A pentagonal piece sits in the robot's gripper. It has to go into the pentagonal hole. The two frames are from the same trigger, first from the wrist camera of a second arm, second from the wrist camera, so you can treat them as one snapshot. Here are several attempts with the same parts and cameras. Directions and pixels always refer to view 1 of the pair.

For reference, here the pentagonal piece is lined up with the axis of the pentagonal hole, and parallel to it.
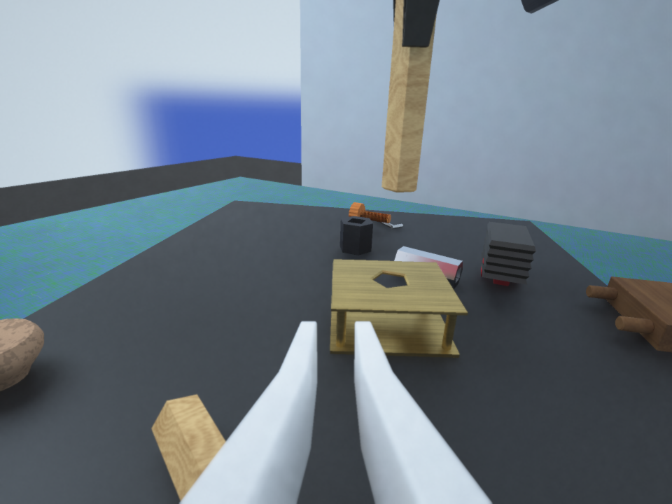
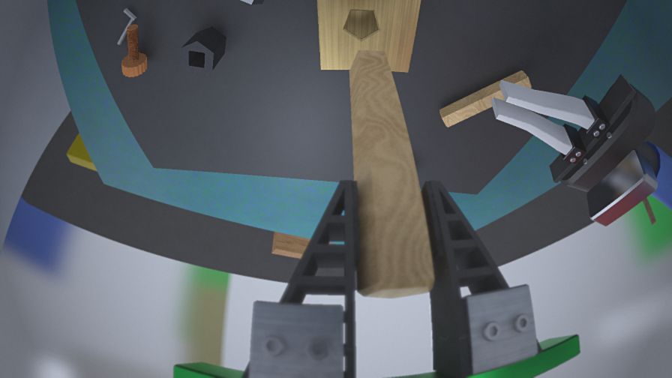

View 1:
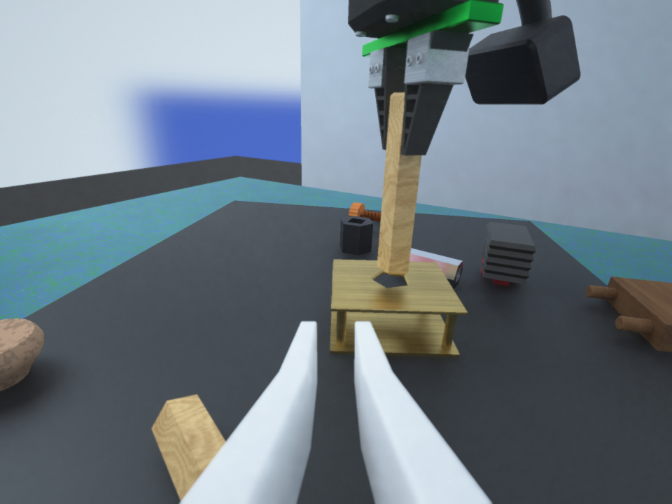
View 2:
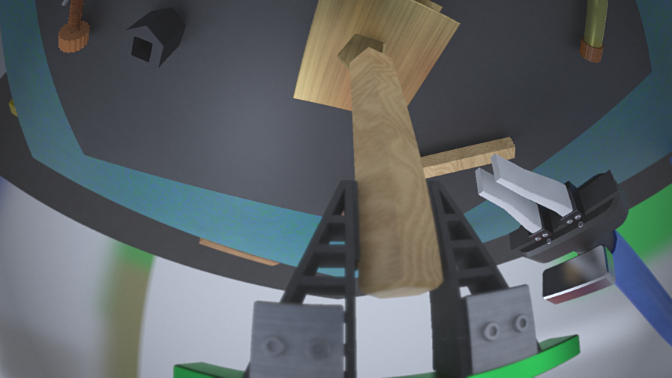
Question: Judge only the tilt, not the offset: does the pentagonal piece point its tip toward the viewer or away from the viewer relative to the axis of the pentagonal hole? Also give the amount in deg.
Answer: 0 degrees
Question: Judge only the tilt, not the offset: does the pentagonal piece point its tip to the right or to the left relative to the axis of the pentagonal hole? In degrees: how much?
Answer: 0 degrees
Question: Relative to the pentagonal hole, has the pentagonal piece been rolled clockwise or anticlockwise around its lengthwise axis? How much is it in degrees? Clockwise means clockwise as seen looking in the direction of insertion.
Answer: 8 degrees clockwise
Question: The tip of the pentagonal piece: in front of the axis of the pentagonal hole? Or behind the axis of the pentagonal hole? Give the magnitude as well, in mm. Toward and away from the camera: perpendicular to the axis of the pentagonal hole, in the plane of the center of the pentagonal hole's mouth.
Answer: 3 mm in front
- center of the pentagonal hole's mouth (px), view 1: (390, 278)
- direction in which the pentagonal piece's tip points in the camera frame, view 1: [-0.03, 0.93, 0.37]

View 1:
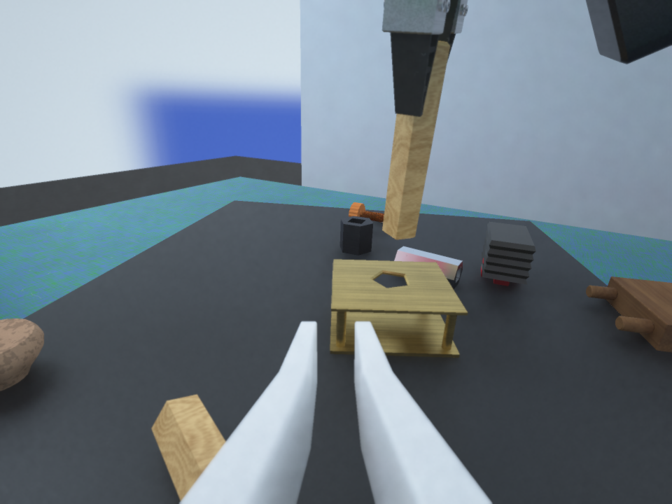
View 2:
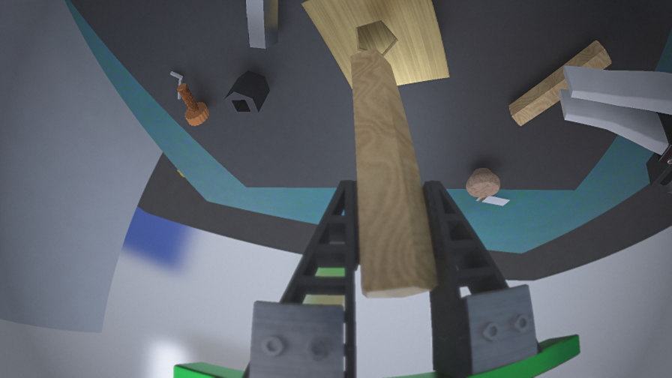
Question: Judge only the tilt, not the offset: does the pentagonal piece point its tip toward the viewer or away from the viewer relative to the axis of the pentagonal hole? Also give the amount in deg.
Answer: 11 degrees away
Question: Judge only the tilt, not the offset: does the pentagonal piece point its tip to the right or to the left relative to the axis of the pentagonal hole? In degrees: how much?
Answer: 2 degrees left
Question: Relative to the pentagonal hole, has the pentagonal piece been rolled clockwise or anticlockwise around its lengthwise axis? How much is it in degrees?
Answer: 1 degree clockwise
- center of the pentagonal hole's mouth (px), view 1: (390, 278)
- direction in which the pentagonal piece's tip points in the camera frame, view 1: [-0.03, 0.84, 0.54]
